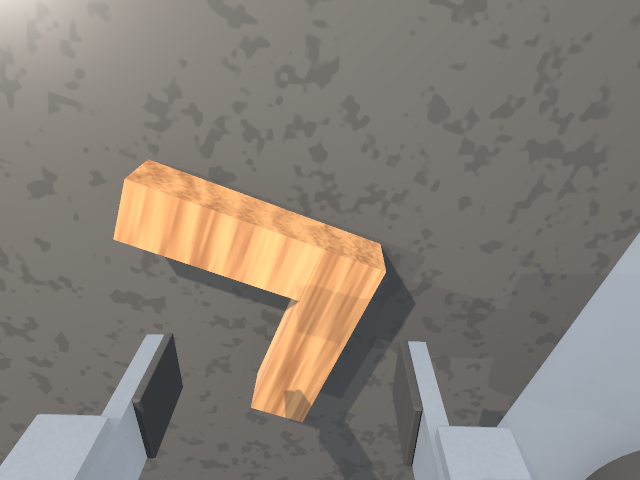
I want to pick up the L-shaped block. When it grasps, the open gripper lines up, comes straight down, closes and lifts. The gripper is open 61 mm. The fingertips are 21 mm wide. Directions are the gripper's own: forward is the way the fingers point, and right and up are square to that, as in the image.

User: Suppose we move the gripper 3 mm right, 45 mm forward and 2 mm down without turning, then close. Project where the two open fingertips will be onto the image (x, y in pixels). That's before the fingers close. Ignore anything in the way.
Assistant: (225, 278) and (387, 282)

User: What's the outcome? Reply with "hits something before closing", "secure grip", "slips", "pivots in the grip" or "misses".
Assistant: hits something before closing

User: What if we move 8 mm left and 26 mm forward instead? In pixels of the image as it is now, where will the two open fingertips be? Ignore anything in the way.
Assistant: (179, 303) and (361, 308)

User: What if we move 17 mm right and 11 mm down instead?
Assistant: (243, 390) and (451, 396)
